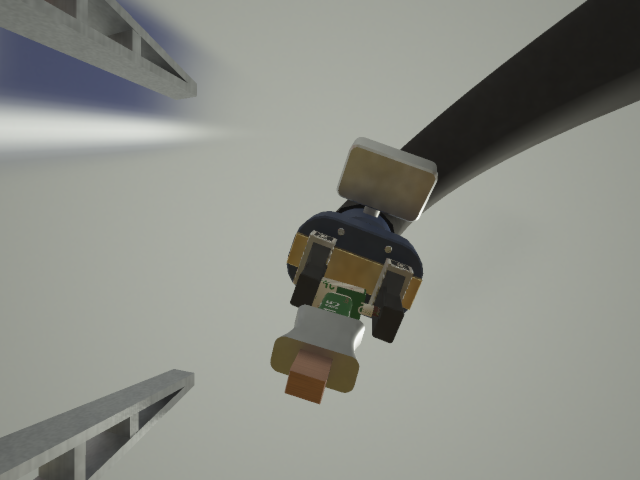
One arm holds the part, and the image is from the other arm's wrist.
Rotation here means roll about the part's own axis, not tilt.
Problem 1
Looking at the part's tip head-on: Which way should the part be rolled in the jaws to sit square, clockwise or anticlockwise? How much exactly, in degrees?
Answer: 6° clockwise

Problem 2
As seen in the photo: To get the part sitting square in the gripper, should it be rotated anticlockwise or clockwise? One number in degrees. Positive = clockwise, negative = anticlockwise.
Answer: 6

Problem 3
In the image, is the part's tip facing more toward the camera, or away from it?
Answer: Toward
